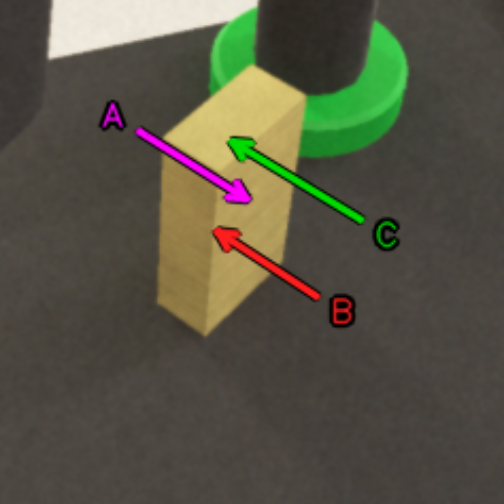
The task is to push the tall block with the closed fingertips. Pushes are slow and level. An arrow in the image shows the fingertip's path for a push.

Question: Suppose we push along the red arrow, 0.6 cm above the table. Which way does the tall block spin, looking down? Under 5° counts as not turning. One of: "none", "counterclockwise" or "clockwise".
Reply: counterclockwise
